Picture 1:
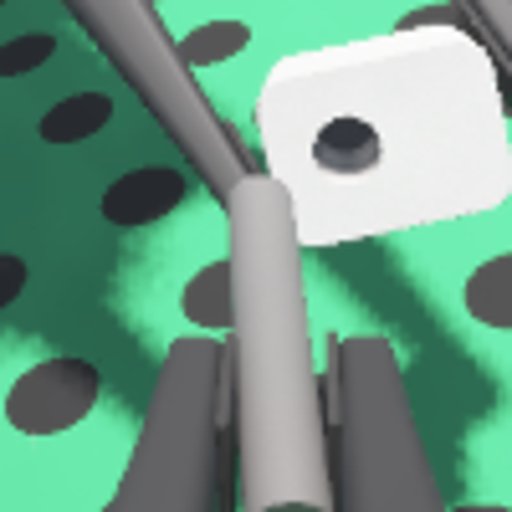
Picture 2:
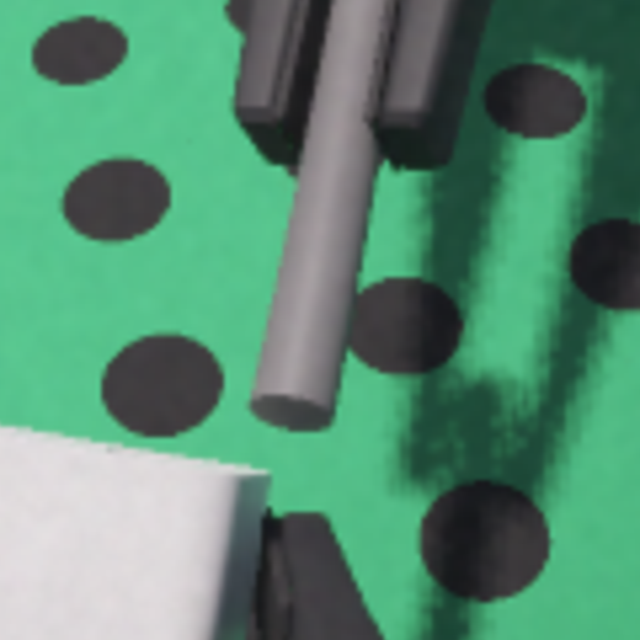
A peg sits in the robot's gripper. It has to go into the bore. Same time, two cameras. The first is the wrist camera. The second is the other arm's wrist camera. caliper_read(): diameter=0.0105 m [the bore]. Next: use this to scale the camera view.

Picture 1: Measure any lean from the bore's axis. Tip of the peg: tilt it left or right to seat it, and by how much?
Right by 6°
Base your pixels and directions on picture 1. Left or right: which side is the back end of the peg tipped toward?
Right
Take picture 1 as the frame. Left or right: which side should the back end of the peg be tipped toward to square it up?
Left
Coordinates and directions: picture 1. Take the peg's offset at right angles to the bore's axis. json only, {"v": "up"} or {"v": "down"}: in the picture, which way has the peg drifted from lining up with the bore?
{"v": "down"}
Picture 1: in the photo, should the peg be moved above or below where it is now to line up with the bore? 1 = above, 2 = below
1
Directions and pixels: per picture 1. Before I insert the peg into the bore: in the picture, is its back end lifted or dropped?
Dropped
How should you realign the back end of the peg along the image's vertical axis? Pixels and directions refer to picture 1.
Tilt it up
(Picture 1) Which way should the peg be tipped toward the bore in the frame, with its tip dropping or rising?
dropping
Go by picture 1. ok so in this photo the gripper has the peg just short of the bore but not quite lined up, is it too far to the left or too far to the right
too far to the left
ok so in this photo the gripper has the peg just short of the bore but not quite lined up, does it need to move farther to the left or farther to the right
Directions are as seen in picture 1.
farther to the right
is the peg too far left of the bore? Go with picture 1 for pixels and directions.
yes
